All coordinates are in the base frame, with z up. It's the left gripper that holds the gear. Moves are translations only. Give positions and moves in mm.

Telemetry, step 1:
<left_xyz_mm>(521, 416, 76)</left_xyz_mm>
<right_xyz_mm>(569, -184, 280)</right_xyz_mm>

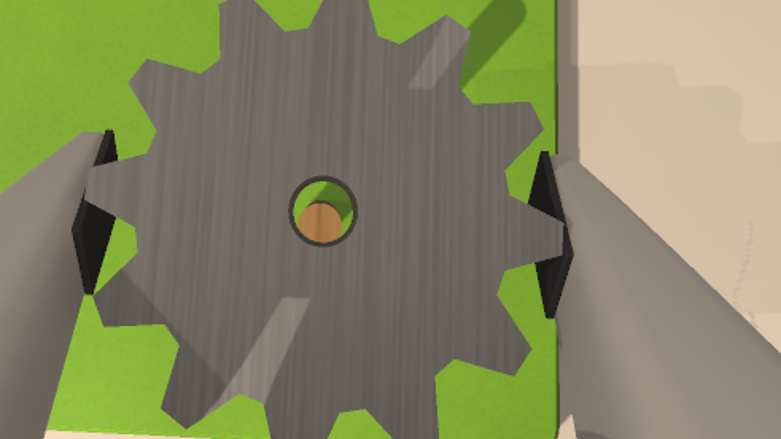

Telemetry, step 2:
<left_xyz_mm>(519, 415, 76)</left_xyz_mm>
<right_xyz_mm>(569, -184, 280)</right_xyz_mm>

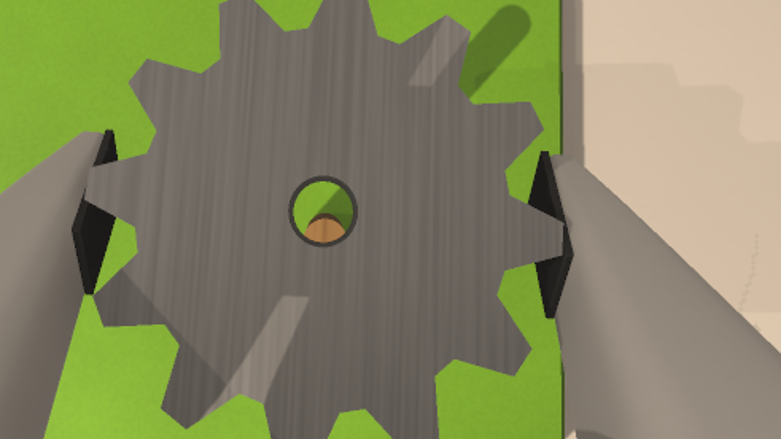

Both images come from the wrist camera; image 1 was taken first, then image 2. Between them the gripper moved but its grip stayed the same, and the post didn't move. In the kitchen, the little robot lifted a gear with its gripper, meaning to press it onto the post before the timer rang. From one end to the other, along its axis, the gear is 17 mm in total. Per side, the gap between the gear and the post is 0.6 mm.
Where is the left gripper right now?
(519, 415, 76)
